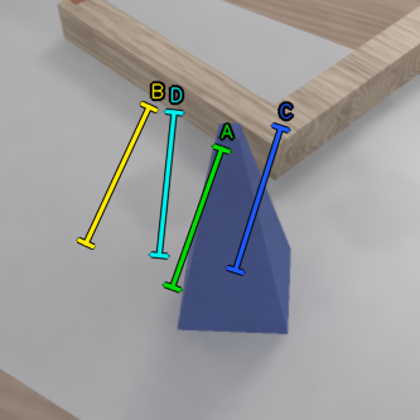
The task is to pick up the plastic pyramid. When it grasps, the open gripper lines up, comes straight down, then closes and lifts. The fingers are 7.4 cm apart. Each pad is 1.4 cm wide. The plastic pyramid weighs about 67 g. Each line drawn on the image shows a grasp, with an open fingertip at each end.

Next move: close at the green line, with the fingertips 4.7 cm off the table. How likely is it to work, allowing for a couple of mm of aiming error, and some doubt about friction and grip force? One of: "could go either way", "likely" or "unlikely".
likely
